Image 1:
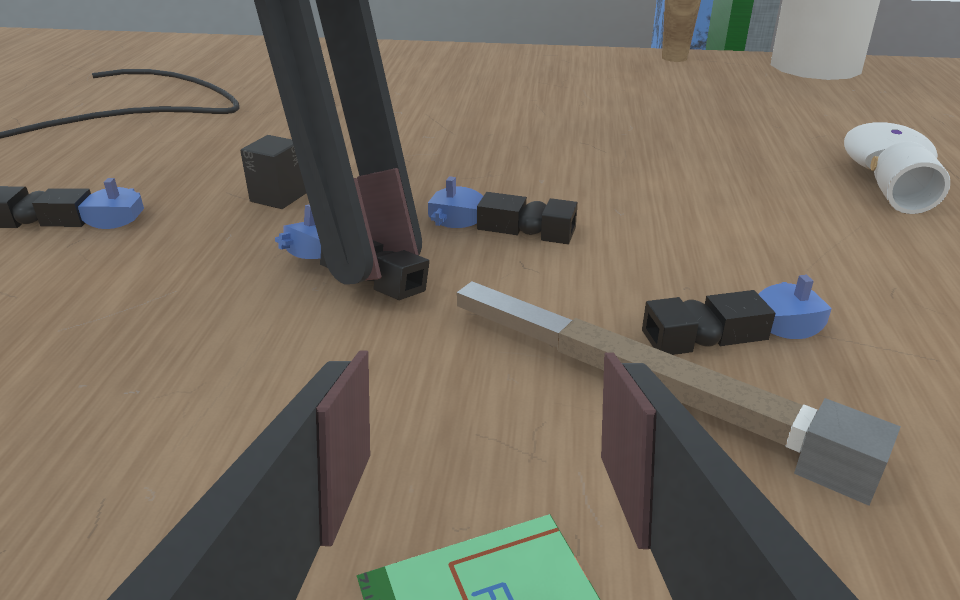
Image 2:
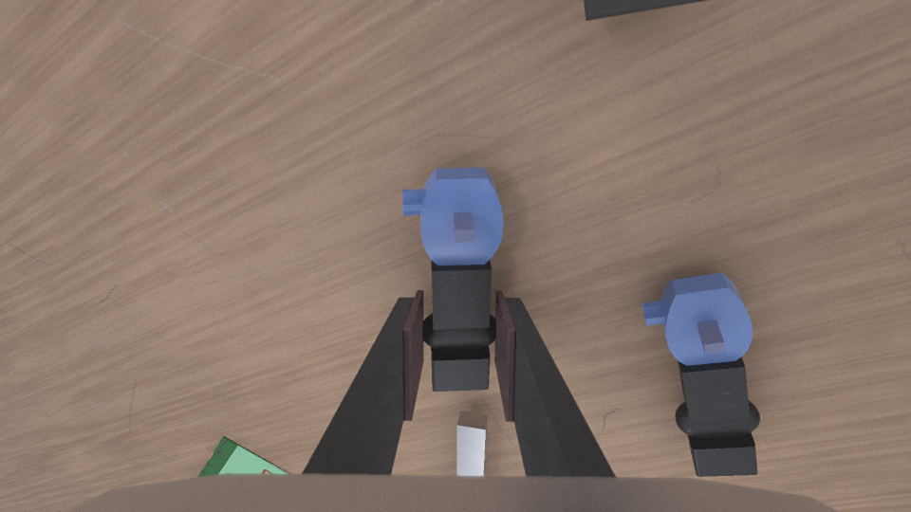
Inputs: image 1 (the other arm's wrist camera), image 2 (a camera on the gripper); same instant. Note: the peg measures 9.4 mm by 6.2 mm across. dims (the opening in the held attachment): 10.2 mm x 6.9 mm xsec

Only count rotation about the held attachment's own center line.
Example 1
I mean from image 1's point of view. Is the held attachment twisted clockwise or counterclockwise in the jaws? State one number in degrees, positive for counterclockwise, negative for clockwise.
-4
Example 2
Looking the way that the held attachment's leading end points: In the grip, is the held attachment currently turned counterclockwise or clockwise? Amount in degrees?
4 degrees counterclockwise
